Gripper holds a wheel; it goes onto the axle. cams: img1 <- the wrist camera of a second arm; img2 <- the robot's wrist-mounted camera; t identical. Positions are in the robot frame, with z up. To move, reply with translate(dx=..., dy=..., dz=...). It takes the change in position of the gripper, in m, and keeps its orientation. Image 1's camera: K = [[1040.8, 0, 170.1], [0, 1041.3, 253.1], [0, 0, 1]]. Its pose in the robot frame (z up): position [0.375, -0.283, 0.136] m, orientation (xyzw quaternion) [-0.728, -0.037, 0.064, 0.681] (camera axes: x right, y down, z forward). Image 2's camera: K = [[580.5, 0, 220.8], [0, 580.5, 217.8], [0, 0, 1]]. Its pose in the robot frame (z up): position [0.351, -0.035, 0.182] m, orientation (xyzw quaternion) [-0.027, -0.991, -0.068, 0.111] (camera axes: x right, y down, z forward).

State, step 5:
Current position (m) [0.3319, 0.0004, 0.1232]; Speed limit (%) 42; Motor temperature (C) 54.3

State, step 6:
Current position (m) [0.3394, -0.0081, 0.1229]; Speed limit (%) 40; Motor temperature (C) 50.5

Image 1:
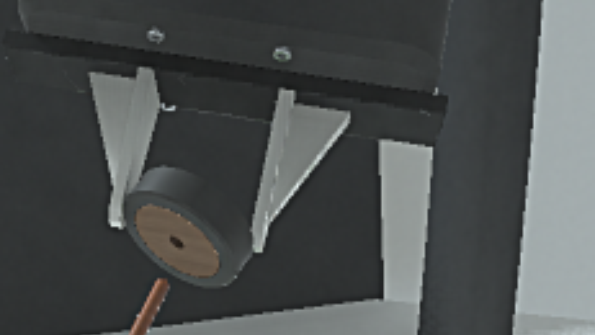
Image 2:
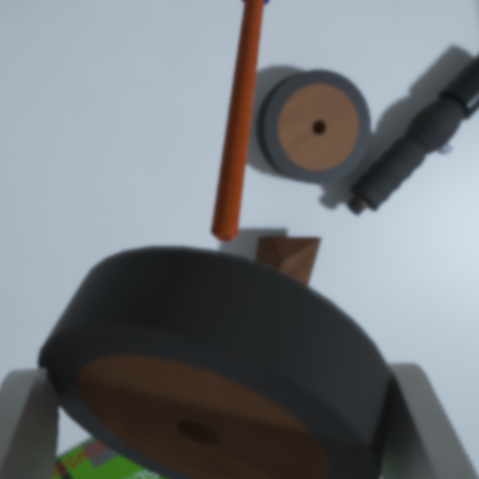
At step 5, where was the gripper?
[0.3319, 0.0004, 0.1232]
